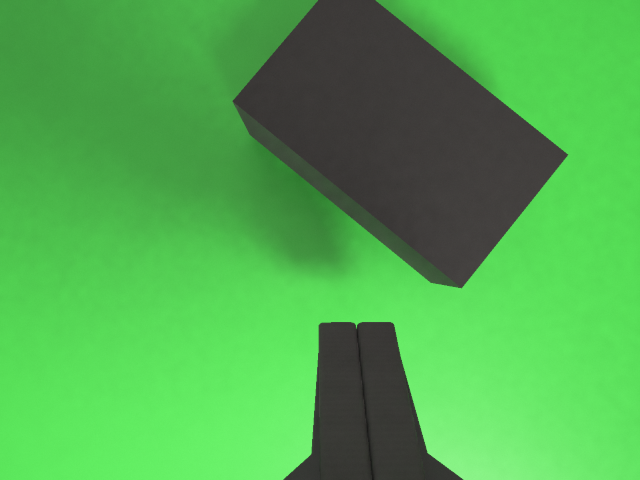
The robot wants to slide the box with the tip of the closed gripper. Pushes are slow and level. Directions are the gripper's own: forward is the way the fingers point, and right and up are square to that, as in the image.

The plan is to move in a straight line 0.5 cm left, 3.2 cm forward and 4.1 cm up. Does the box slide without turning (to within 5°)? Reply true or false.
false
